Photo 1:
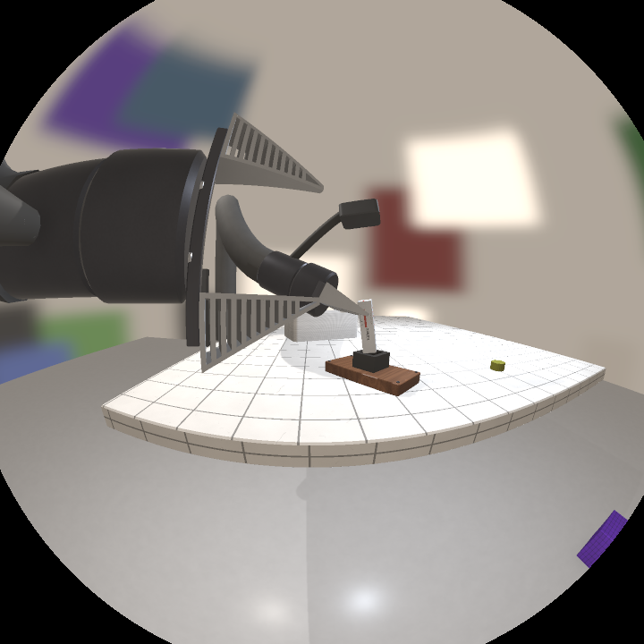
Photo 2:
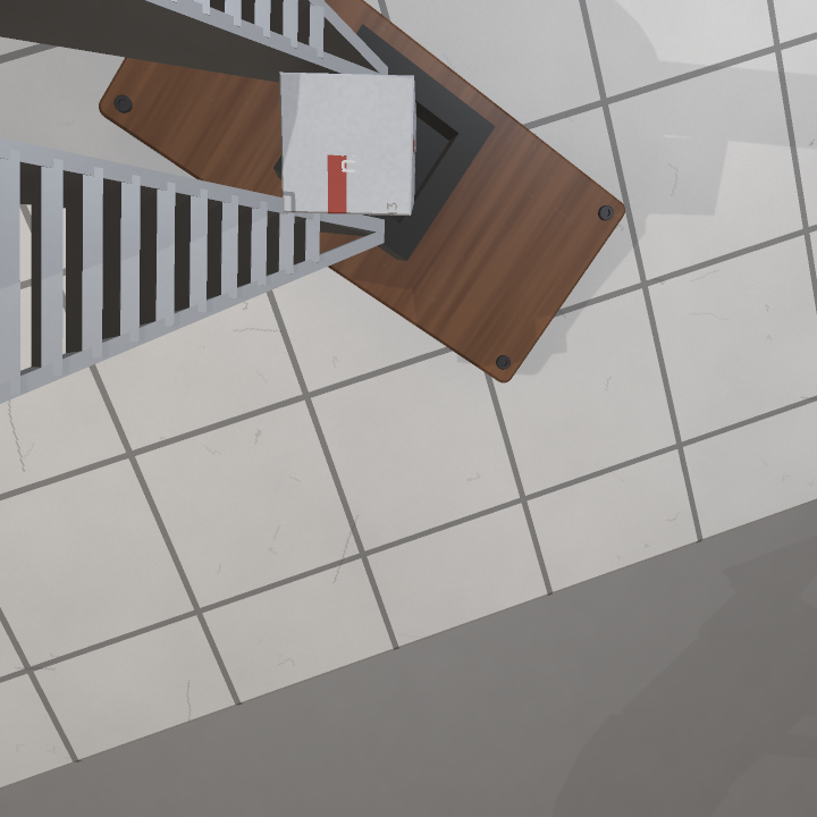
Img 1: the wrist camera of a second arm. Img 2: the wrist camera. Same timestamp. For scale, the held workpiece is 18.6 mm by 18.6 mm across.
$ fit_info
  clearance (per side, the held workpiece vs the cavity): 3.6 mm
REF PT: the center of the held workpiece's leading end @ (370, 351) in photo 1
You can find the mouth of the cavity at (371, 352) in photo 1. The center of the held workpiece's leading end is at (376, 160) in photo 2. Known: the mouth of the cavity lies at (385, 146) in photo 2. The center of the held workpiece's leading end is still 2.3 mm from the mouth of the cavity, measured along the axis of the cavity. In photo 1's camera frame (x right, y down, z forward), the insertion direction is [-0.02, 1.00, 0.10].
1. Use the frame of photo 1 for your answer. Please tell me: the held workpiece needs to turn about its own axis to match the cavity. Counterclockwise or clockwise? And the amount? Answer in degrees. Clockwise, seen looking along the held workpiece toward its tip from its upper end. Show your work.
Across its tip, its midline runs from (363, 351) to (376, 350)
Matched to the cavity, that would run from (365, 350) to (375, 351)
So it's rolled about 33° counterclockwise
Final answer: Clockwise, 33 deg
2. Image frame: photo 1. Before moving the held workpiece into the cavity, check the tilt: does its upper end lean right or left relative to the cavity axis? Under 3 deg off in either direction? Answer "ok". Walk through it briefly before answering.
Tip at (370, 351)
50 mm back along its center line: (366, 316)
If it were straight, that would be at (371, 316)
The difference has a component of 5.2 px left
At about 0.71 px/mm, that's 5.2 / 0.71 = 7.3 mm
Its upper end leans asin(7.3 / 50) = 8° that way, so its tip points right
Final answer: Left
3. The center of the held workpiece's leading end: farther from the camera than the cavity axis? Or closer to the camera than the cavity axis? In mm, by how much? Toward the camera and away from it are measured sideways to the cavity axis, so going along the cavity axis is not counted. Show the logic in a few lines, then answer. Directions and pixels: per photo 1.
Tip at (370, 351), cavity at (371, 352)
Gap along the axis ≈ 2.3 mm
Pushed straight in, it lands at (369, 352)
Its miss has a component of 0.5 px closer to the camera
Scale that way ≈ 0.17 px/mm
Offset = 0.5 / 0.17 = 2.9 mm
Final answer: Closer, 2.9 mm
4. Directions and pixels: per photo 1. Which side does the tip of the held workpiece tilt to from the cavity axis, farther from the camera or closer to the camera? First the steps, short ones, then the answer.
If it were straight, the held workpiece would be seen about 76° from end-on
It's seen about 72° from end-on
Its upper end leans 76 - 72 = 4° closer to the camera, so its tip points farther from the camera
Final answer: Farther
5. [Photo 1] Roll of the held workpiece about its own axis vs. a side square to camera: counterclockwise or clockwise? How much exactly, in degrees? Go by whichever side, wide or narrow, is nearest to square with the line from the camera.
Unclear from this view: somewhere between 26 deg clockwise and 11 deg counterclockwise. A closer look or another angle would help.
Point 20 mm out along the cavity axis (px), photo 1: (372, 338)
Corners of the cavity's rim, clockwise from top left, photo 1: (359, 351), (370, 349), (384, 352), (373, 355)
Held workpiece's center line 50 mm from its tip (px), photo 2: (359, 152)
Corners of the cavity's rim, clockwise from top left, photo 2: (370, 66), (459, 133), (400, 223), (311, 160)
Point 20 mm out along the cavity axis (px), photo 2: (394, 133)
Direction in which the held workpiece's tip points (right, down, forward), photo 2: [0.01, -0.31, 0.95]
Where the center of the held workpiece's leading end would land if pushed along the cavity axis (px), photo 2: (375, 161)
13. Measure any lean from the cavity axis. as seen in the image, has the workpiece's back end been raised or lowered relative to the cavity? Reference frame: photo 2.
it's been lowered.
